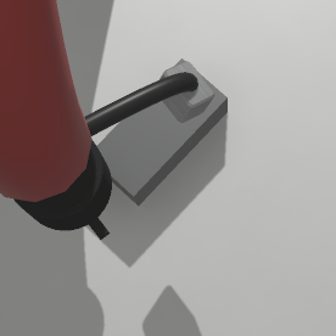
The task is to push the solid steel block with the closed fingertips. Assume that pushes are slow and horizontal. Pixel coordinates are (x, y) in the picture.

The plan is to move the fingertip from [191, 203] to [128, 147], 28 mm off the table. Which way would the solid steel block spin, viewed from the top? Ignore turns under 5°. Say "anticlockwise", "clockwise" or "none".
clockwise
